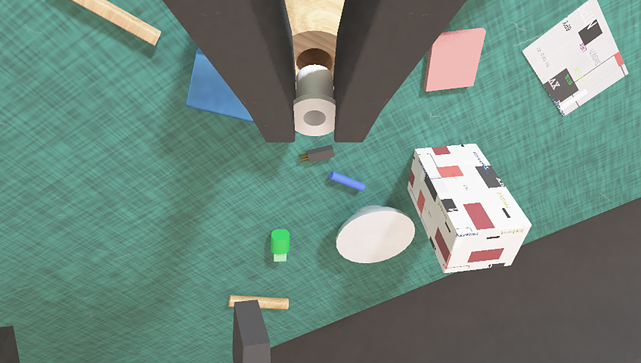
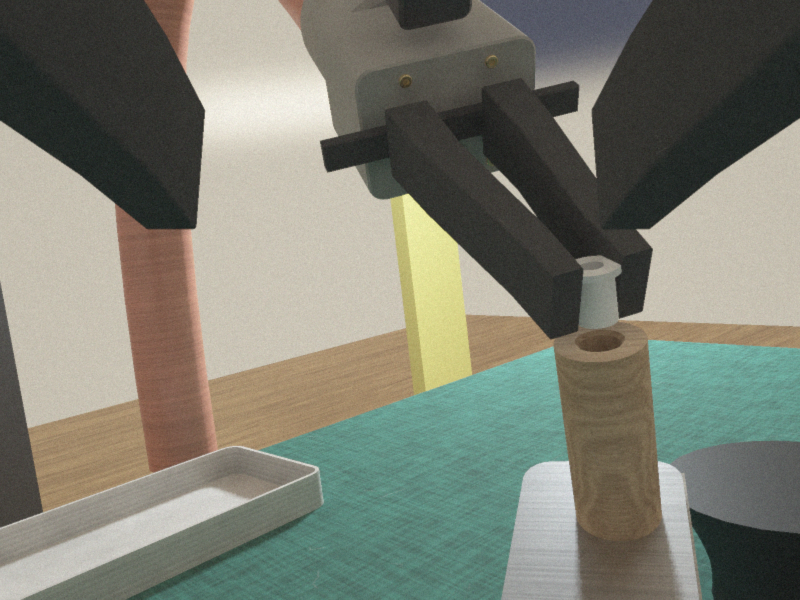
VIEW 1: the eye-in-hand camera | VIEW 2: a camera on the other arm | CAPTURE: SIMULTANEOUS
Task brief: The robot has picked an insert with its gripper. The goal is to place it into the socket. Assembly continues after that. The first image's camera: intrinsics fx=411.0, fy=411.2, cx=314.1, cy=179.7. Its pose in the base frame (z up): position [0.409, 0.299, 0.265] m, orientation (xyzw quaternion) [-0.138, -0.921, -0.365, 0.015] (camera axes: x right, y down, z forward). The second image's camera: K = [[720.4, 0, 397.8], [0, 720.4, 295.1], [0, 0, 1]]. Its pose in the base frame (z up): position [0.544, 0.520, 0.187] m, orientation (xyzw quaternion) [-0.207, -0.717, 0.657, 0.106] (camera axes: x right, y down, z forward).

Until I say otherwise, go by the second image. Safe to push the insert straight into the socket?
Yes. It's lined up and straight, so guide it straight in.
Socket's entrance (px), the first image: [314, 65]
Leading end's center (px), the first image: [314, 79]
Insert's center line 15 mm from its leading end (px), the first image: [314, 114]
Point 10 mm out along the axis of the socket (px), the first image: [314, 87]
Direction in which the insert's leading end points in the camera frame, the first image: [0.00, -0.82, 0.57]
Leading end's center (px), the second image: [597, 319]
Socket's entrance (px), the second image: [599, 340]
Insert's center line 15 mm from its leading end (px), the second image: [592, 270]
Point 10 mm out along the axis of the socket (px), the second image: [596, 308]
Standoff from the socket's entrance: 0.0064 m
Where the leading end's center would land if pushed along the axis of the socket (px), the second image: [599, 340]
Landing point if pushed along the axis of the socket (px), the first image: [314, 65]
